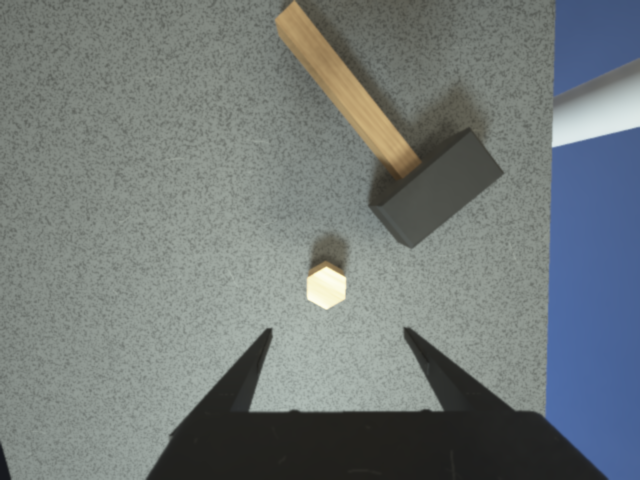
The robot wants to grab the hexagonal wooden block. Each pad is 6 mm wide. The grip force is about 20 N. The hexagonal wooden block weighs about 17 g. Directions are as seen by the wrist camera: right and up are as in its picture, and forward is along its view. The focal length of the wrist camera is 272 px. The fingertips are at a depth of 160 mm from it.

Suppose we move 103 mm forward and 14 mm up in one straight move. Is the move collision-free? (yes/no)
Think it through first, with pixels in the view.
Path of the gripper's tip: (338, 332) to (331, 281)
Height above the table: 120 mm to 16 mm
Nothing is in the way.
Answer: yes

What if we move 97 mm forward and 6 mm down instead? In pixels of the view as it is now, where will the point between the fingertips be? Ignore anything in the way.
(331, 304)

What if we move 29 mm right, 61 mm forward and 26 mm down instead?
(368, 339)

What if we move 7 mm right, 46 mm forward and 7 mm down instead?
(343, 320)
